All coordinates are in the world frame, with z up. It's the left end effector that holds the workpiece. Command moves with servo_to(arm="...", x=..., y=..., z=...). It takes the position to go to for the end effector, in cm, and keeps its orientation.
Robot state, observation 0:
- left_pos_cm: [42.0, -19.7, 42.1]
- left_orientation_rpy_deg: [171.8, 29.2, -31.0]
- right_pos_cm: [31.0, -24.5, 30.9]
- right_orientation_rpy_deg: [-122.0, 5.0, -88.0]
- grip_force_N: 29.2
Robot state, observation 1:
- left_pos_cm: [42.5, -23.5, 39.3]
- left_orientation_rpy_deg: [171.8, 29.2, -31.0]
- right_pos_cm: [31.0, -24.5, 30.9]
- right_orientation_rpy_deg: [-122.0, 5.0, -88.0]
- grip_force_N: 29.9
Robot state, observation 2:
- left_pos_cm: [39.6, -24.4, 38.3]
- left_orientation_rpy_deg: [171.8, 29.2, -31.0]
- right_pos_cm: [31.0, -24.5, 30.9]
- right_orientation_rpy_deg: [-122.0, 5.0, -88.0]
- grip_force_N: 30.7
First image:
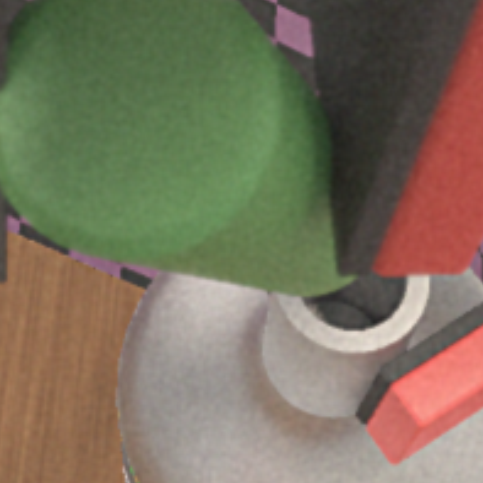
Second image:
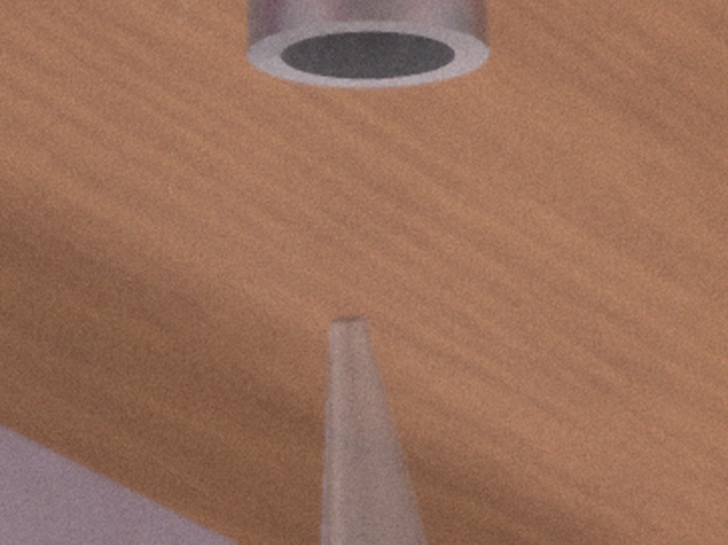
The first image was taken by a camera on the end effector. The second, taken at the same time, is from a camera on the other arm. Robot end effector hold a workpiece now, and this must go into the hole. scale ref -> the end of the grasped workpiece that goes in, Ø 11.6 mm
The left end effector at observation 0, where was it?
[42.0, -19.7, 42.1]
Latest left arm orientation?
[171.8, 29.2, -31.0]
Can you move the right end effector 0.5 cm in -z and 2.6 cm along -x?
servo_to(arm="right", x=28.4, y=-24.5, z=30.4)
